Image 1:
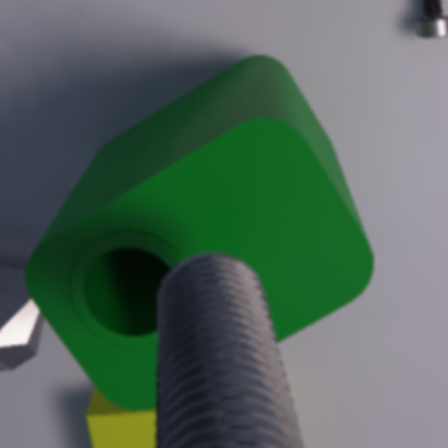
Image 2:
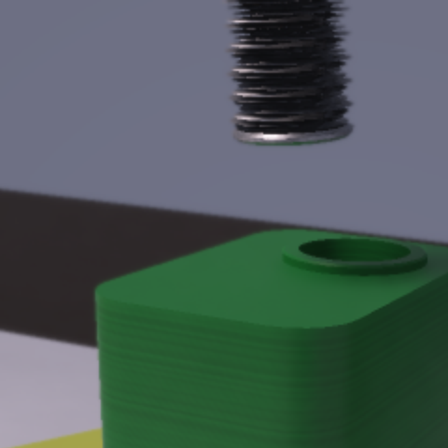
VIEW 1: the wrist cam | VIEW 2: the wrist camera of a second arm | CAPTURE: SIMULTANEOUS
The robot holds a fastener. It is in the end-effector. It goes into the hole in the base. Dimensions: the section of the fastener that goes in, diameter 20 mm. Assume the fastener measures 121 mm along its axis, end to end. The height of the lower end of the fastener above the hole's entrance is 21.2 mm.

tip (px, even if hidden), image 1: (211,300)
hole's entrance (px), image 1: (131,292)
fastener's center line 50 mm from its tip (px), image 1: (228,447)
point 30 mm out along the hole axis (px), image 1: (111,357)
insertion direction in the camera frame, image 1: [-0.03, -0.20, 0.98]
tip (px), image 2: (292,136)
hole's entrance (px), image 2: (354,249)
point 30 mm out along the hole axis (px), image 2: (360,74)
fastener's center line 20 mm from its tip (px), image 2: (285,2)
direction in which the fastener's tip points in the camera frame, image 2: [0.04, 0.91, 0.40]
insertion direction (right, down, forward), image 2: [-0.03, 0.93, 0.36]
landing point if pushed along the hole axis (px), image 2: (290,267)
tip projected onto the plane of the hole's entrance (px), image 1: (215,259)
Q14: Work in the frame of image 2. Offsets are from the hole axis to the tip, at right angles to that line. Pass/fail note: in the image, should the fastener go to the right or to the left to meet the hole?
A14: To the right
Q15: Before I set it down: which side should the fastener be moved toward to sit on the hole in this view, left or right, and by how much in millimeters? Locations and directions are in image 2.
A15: Right, 11 millimeters
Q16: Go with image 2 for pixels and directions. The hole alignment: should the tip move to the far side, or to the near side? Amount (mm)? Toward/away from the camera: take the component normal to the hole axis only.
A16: far side, 16 mm
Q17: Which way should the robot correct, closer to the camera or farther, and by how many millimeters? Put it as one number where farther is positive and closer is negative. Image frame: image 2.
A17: +16 mm
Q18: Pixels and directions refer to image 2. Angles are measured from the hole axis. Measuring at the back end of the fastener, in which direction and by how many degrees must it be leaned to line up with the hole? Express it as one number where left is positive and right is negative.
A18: -4°
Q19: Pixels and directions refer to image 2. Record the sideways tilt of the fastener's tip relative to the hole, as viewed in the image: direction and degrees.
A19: Right, 4°
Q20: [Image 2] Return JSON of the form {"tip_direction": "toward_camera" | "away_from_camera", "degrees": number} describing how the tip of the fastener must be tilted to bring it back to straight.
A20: {"tip_direction": "toward_camera", "degrees": 2}
